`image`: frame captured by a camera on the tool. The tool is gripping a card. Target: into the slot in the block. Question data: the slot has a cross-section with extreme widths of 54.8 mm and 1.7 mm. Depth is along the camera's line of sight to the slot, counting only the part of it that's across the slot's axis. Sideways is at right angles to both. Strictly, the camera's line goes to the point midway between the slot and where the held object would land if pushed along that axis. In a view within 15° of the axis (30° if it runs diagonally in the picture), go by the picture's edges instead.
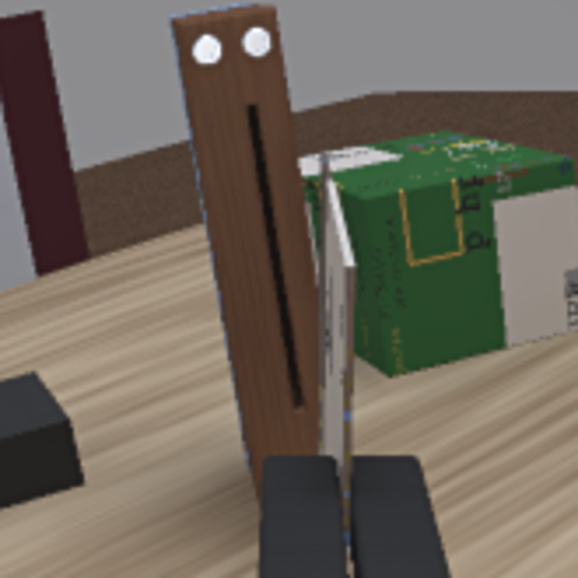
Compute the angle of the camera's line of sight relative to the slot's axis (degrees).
14
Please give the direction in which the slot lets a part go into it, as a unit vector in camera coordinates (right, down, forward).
[-0.12, -0.38, 0.92]
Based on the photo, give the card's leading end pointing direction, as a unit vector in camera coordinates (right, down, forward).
[0.00, -0.38, 0.92]
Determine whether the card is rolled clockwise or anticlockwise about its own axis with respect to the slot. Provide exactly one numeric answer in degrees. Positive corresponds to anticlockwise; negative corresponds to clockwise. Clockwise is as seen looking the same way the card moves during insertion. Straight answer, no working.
-9
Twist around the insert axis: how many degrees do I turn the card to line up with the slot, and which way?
9°, counterclockwise
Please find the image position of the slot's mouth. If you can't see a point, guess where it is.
[276, 261]
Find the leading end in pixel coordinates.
[321, 308]
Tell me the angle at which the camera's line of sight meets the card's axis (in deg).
15
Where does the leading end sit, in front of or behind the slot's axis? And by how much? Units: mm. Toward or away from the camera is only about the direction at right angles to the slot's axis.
9.8 mm behind
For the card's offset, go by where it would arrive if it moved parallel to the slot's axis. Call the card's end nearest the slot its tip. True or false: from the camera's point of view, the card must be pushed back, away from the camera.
False
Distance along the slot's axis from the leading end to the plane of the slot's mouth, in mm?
Hard to tell from nearly end-on: probably 0 to 9 mm. A side view would help.
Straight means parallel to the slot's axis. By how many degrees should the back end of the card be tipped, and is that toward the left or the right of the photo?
6°, toward the right.
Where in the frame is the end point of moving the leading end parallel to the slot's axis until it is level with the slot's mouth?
[317, 301]
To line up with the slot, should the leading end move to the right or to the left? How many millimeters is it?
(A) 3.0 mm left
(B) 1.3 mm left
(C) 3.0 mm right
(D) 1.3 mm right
A
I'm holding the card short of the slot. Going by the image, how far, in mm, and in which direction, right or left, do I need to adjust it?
3.0 mm, left
